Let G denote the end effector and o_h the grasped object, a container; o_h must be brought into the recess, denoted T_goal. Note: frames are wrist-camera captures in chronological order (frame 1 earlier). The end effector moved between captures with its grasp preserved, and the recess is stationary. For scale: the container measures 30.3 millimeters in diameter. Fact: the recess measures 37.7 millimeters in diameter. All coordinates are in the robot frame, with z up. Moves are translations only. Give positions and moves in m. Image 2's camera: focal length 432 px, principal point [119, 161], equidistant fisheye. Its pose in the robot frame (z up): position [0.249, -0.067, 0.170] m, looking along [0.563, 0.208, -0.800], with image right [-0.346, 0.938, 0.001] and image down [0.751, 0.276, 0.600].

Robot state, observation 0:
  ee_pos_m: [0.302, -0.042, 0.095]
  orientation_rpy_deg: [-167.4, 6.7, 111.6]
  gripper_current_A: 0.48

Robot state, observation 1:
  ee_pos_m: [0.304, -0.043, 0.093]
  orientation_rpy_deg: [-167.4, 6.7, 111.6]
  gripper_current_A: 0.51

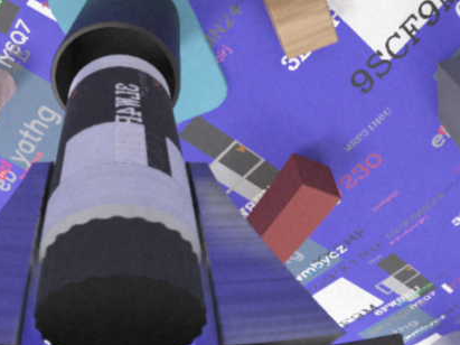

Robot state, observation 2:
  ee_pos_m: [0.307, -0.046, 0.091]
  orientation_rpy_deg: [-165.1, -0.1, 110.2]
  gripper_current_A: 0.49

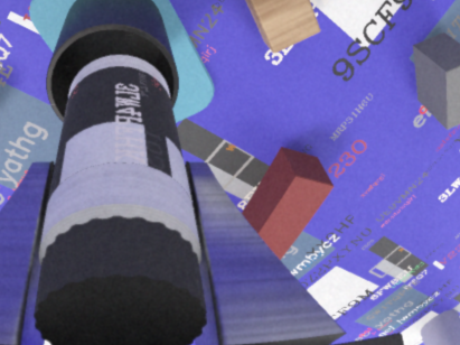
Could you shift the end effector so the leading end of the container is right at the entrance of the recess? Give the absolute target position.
[0.305, -0.049, 0.089]

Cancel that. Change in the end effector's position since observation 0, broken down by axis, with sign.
[0.005, -0.004, -0.004]
